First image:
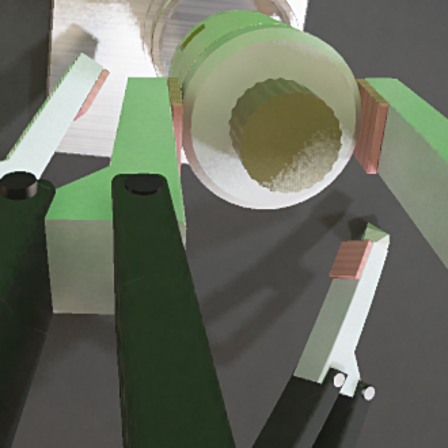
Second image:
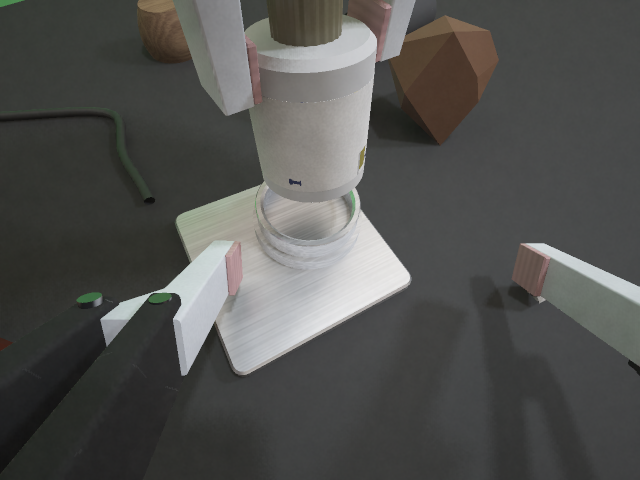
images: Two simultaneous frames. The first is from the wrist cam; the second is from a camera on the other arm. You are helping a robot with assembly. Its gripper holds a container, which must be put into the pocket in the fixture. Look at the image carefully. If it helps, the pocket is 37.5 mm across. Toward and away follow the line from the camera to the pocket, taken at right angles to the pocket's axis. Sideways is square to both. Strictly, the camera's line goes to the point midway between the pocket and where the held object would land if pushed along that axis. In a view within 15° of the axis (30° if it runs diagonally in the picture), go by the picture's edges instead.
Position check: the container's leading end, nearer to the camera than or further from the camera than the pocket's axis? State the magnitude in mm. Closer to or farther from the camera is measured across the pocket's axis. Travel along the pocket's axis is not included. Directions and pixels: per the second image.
Nearer, 2.1 mm
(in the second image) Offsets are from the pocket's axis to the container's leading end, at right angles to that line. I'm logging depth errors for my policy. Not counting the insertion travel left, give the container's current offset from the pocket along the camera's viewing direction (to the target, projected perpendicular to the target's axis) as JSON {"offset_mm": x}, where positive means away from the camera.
{"offset_mm": -2.1}
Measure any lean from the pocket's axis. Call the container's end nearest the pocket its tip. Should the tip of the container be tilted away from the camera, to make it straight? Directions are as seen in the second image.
Yes
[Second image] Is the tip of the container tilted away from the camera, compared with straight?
No
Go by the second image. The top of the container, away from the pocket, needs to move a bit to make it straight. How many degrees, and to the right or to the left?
5° to the right
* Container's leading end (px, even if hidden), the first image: (236, 78)
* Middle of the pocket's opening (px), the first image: (227, 48)
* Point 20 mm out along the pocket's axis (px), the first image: (238, 70)
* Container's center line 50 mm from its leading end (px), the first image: (282, 133)
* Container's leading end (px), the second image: (313, 171)
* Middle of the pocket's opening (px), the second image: (308, 200)
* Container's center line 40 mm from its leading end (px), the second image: (307, 51)
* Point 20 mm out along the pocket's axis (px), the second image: (309, 166)
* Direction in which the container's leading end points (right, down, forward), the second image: [0.02, 0.62, 0.78]
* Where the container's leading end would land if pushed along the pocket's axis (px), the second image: (311, 204)
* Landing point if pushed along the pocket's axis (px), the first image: (226, 56)
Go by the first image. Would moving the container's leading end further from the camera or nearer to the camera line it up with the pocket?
Nearer
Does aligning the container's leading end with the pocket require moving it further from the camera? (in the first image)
No
